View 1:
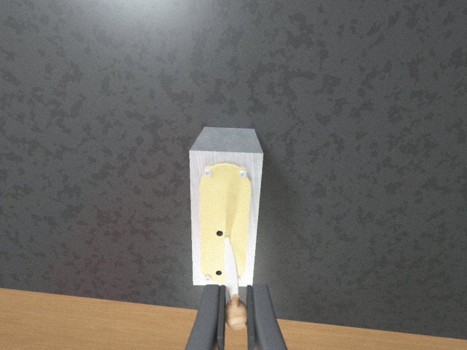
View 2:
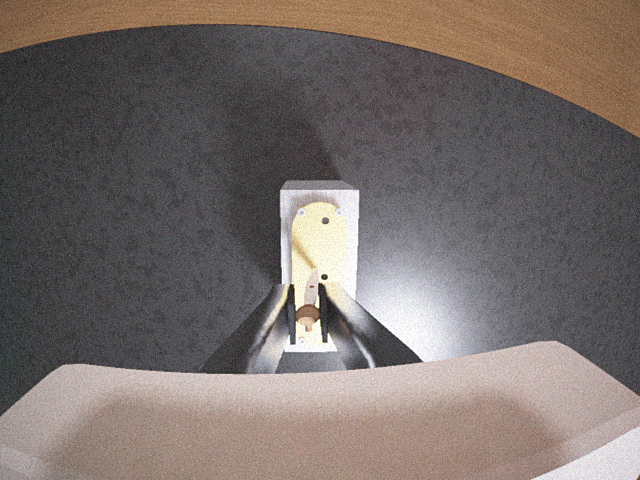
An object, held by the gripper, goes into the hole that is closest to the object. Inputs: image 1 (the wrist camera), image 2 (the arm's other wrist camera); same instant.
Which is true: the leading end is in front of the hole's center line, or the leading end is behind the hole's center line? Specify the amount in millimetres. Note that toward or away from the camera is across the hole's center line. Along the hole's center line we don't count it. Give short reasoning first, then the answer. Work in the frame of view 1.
View 1: leading end at (227, 239), hole at (219, 233)
View 2: leading end at (315, 271), hole at (324, 277)
Let g be the gap along the axis, d the offset away from view 1's camera, and s the offset to the right in view 1
s ≈ 5.5 mm
In view 1 it looks 3.6 mm out along the axis: 0.57 g + 0.82 d - 0.02 s = 3.6
In view 2 it looks -4.4 mm out along the axis: 0.36 g - 0.91 d - 0.21 s = -4.4
Solving: g = 0.9 mm, d = 3.9 mm
Answer: behind, 3.9 mm

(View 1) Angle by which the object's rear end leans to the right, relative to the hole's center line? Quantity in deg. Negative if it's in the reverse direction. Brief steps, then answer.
Leading end at (227, 239)
50 mm back along its center line: (234, 301)
If it were straight, that would be at (224, 301)
The difference has a component of 10.2 px to the right
At about 2.04 px/mm, that's 10.2 / 2.04 = 5.0 mm
Its rear end leans asin(5.0 / 50) = 6° that way, so its leading end points to the left
Answer: 6

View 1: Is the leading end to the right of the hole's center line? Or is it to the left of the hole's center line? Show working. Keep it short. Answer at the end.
Leading end at (227, 239), hole at (219, 233)
Gap along the axis ≈ 0.9 mm
Pushed straight in, it lands at (227, 238)
Its miss has a component of 8.2 px to the right
Scale that way ≈ 1.48 px/mm
Offset = 8.2 / 1.48 = 5.5 mm
Answer: right
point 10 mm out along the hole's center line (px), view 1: (218, 242)
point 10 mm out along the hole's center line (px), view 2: (325, 283)
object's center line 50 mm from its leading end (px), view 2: (308, 307)
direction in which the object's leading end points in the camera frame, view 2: [0.06, -0.25, 0.97]
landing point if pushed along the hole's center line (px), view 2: (315, 270)

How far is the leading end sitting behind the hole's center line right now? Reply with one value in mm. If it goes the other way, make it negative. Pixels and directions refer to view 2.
-4.9

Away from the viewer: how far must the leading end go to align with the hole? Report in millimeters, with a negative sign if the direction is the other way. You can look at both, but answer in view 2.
4.9

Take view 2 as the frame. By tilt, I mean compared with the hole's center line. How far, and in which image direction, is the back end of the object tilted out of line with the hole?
6° to the left
